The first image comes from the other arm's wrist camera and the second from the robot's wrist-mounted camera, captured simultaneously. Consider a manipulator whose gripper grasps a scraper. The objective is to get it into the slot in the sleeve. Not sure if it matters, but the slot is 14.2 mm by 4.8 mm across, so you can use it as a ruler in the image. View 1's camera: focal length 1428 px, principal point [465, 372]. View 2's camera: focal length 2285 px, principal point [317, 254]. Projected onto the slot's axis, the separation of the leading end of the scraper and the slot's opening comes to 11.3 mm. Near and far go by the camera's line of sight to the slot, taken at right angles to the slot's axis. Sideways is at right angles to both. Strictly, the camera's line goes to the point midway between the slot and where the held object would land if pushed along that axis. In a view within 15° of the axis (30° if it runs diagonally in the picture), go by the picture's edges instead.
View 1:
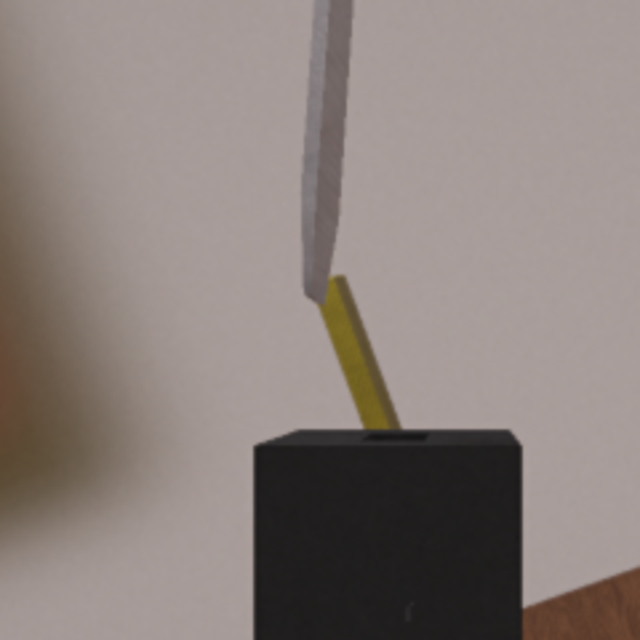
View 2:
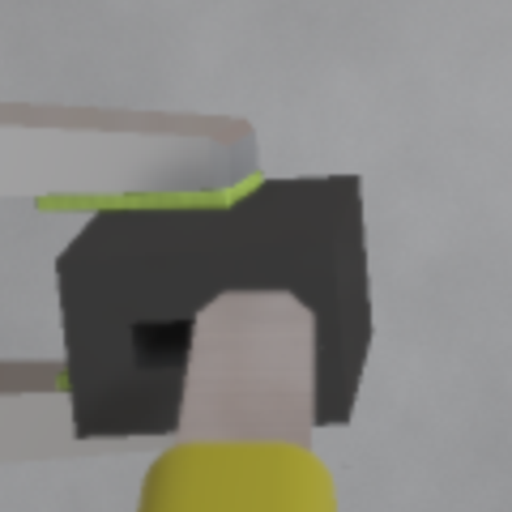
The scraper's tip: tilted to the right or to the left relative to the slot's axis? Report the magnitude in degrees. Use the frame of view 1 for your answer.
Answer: Left, 3.7°
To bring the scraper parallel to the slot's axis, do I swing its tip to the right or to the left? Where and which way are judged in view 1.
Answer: Right
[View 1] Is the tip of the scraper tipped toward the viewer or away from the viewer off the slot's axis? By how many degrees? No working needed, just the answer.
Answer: Toward, 4.8°
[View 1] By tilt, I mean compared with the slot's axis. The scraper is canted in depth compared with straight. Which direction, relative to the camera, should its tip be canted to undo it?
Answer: Away from the camera
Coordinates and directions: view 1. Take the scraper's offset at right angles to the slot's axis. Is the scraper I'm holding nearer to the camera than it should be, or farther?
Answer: It's farther than it should be.
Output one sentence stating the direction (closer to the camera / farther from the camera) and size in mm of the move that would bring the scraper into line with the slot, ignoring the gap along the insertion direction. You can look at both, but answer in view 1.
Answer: Move it 8 mm closer to the camera.
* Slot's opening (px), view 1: [397, 436]
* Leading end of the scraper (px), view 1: [314, 299]
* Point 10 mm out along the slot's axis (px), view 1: [397, 310]
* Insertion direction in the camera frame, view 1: [0.00, 1.00, 0.00]
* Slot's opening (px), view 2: [202, 342]
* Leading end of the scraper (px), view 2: [257, 295]
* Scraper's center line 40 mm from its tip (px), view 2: [244, 448]
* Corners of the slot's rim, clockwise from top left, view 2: [130, 323], [269, 315], [274, 361], [135, 369]
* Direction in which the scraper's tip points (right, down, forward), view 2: [0.00, -0.28, 0.96]
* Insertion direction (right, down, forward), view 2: [0.09, -0.23, 0.97]
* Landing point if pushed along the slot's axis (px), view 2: [270, 266]
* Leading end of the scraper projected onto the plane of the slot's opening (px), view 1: [314, 432]
